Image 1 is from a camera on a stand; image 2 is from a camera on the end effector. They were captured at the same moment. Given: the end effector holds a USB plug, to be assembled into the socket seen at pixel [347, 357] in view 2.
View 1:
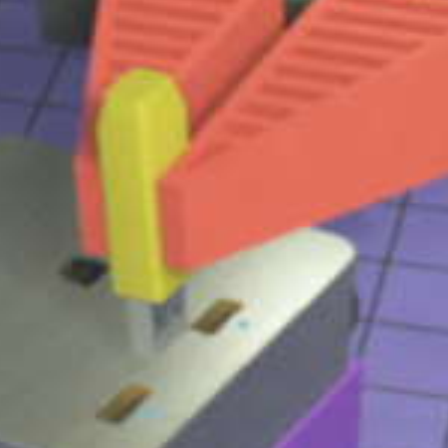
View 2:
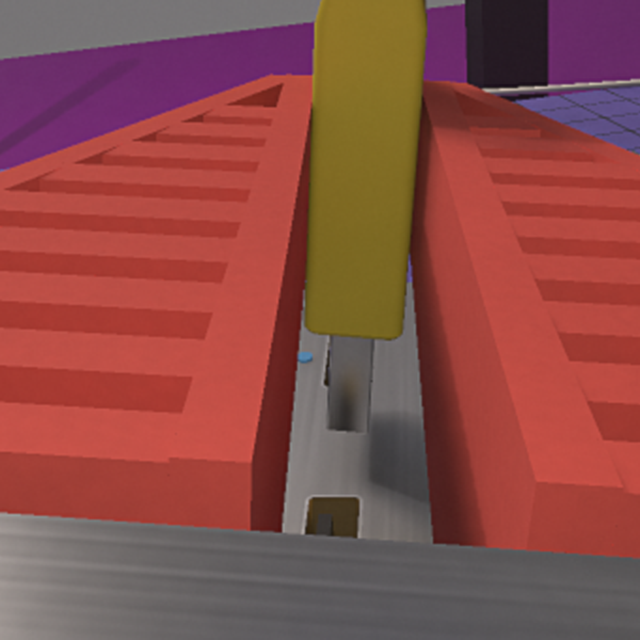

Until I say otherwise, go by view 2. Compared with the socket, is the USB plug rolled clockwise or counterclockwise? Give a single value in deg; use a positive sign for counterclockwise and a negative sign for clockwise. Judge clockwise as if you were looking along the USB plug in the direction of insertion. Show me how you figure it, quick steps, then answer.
Across its tip, its midline runs from (329, 398) to (370, 402)
Matched to the socket, that would run from (329, 399) to (370, 402)
So it's rolled about 0°
Final answer: 0

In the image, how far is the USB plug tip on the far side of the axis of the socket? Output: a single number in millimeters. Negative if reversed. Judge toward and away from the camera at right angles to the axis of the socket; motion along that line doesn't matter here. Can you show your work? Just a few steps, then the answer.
View 2: tip at (350, 400), socket at (347, 357)
View 1: tip at (161, 342), socket at (123, 404)
Let g be the gap along the axis, d the offset away from view 2's camera, and s the offset to the right in view 2
s ≈ -0.1 mm
In view 2 it looks -4.7 mm out along the axis: 0.84 g + 0.54 d = -4.7
In view 1 it looks 10.8 mm out along the axis: 0.83 g - 0.52 d + 0.23 s = 10.8
Solving: g = 3.8 mm, d = -14.7 mm
Final answer: -14.7
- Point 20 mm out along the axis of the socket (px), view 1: (126, 304)
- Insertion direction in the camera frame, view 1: [0.01, 0.88, 0.48]
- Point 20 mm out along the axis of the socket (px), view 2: (335, 213)
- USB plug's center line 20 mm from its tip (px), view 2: (359, 237)
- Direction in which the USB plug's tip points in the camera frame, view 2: [-0.02, 0.92, 0.39]
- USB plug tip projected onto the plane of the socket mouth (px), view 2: (352, 429)
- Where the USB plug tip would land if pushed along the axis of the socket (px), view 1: (160, 361)
